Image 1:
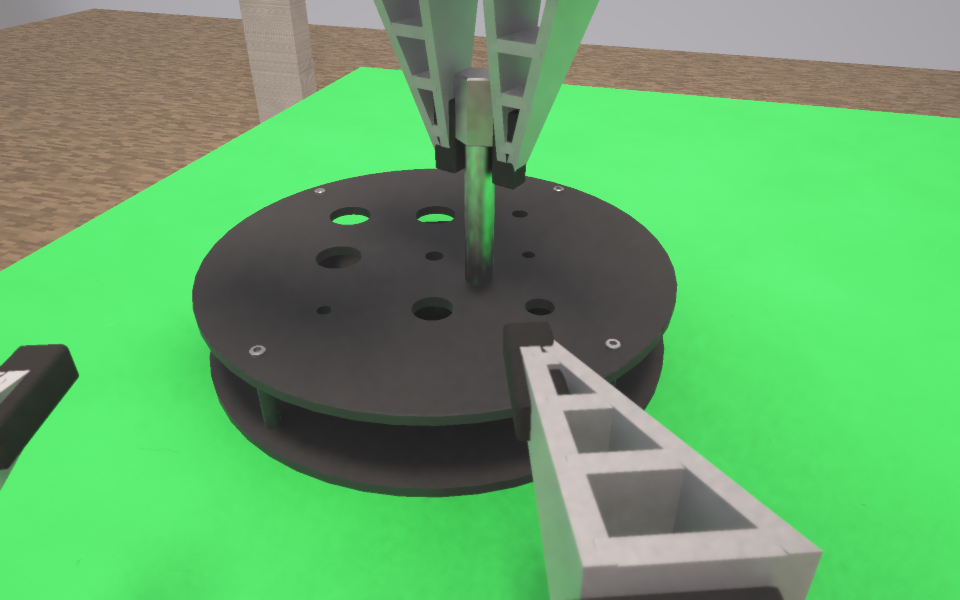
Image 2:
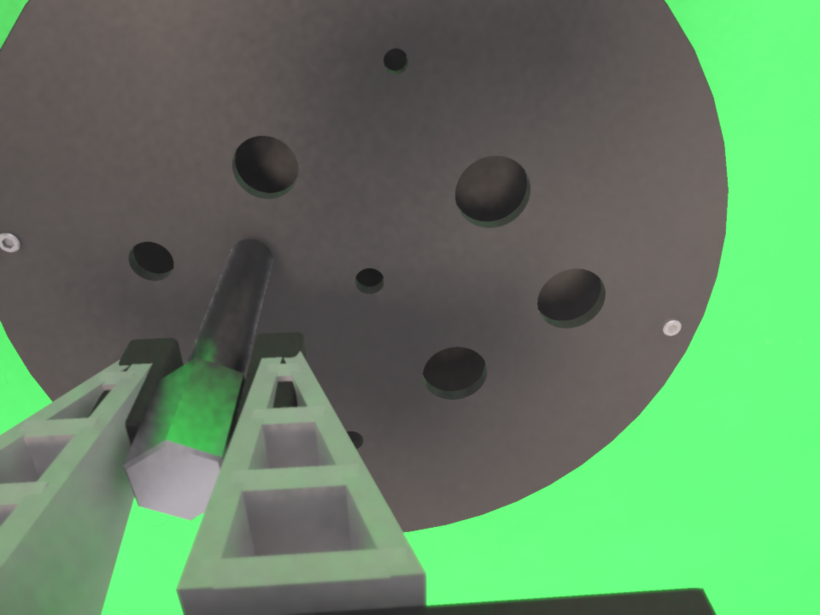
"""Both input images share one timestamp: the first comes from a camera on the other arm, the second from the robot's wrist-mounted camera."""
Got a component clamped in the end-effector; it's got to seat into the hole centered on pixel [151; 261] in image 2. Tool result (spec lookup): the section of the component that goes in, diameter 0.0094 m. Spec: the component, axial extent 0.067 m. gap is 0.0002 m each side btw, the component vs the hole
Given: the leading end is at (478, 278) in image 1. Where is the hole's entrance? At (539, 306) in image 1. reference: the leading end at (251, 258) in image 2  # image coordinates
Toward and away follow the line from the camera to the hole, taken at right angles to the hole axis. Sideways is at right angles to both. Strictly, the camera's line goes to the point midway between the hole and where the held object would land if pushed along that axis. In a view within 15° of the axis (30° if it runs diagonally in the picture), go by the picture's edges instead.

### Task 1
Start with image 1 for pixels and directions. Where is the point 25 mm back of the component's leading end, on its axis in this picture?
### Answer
(479, 210)

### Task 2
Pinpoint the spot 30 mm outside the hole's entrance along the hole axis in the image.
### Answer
(545, 223)

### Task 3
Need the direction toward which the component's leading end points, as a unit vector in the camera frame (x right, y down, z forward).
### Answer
[-0.01, 0.83, 0.55]

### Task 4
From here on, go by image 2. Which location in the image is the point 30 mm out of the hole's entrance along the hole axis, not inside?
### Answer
(106, 334)

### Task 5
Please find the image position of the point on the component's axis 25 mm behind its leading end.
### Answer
(232, 317)

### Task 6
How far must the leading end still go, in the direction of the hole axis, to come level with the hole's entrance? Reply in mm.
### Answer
3.6 mm

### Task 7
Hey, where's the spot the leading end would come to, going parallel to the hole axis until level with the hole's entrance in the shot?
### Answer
(253, 251)

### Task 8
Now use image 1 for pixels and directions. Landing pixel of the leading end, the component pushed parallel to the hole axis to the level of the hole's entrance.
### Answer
(478, 287)

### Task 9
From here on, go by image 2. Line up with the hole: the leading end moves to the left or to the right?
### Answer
left

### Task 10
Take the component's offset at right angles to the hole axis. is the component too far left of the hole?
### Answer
no

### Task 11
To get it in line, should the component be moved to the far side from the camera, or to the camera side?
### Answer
To the far side from the camera, 13.1 mm.

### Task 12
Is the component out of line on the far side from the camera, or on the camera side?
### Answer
On the camera side, 13.1 mm.
